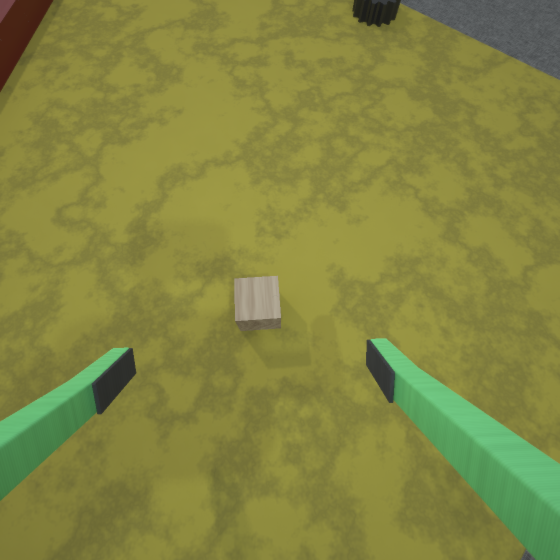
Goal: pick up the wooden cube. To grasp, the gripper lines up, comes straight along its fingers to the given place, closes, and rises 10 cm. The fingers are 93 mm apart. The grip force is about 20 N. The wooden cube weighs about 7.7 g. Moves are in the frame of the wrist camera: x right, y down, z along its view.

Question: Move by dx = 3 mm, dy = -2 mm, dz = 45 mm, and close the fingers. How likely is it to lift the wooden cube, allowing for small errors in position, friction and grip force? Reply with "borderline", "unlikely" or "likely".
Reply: borderline

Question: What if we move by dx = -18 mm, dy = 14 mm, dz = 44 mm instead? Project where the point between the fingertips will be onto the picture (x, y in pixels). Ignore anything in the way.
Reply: (226, 361)

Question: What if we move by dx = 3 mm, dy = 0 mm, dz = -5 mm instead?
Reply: (257, 359)

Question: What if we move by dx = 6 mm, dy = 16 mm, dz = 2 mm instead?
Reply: (266, 393)

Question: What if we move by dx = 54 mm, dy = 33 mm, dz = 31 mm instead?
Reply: (363, 405)

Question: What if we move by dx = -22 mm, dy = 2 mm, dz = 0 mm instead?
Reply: (197, 359)

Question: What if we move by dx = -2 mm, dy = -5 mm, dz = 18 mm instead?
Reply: (250, 335)
